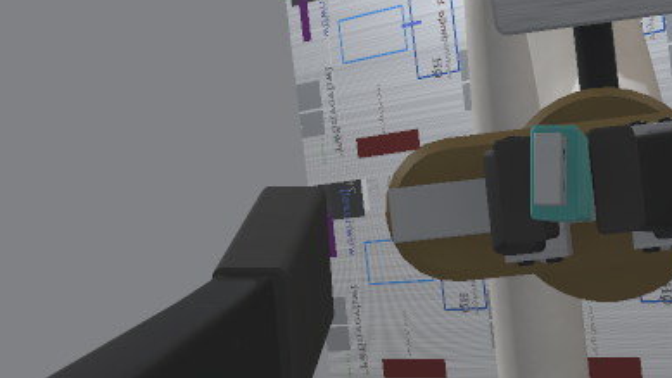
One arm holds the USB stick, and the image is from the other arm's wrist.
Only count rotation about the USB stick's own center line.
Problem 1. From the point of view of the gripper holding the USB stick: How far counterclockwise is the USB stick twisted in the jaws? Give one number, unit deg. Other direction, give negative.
6

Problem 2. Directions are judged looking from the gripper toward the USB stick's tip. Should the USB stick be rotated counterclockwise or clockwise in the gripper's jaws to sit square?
clockwise

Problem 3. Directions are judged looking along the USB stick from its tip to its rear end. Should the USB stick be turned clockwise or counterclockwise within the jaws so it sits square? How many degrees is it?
counterclockwise, 6 degrees
